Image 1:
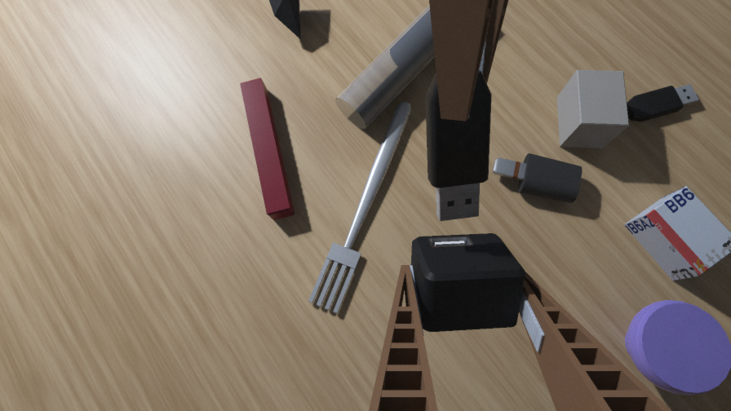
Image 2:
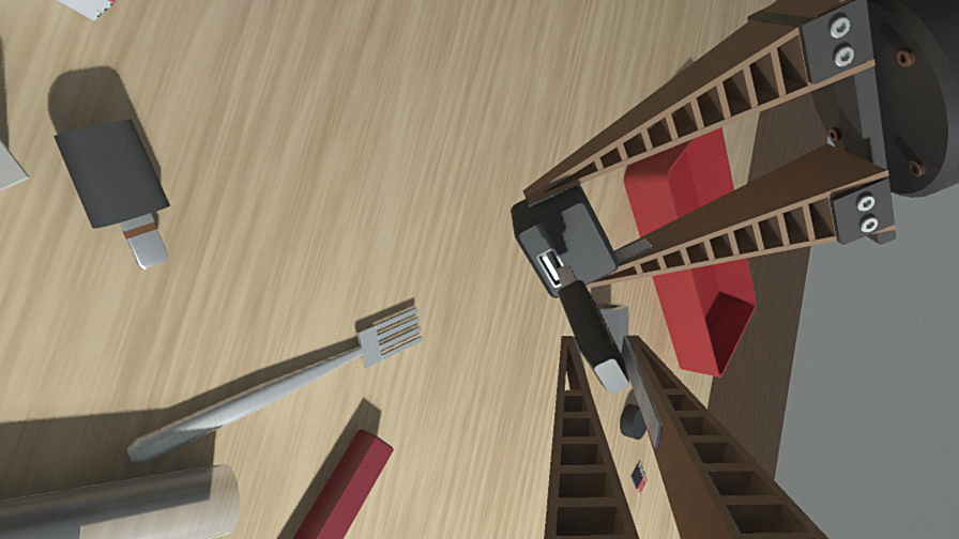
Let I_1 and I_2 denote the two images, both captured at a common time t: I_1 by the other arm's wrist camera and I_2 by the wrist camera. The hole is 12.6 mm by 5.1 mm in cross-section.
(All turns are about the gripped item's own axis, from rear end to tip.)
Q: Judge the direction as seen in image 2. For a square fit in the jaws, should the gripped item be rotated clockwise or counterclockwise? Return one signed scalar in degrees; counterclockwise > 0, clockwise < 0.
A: -29
